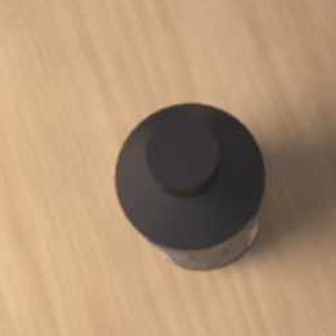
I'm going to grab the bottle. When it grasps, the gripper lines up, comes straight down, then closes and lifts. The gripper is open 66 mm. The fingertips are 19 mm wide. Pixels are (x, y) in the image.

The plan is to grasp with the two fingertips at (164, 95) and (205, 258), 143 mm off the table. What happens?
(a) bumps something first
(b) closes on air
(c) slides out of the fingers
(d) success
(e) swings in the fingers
d
